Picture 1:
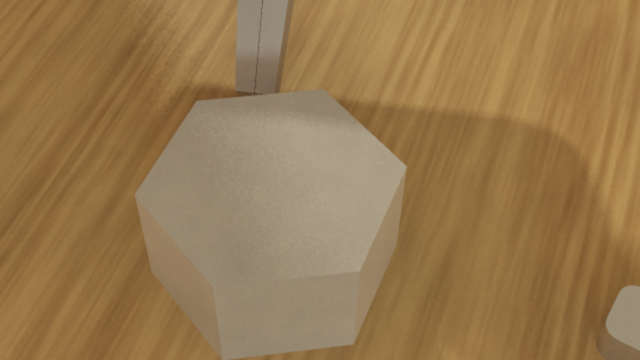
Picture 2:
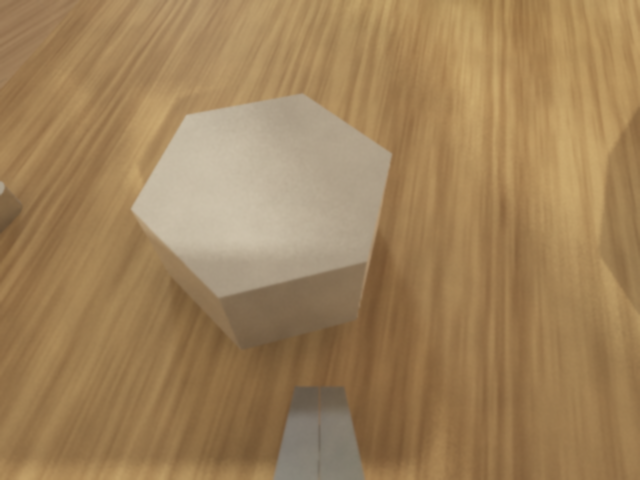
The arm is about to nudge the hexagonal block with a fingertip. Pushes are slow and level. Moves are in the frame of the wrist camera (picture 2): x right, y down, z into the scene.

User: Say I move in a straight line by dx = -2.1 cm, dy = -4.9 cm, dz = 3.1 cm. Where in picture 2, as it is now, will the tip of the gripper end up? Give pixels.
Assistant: (259, 232)

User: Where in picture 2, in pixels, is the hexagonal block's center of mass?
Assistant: (272, 218)

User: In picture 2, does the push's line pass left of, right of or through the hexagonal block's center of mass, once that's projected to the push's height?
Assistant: Left of it

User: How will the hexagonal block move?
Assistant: It slides, and turns clockwise by about 20° (seen from above).
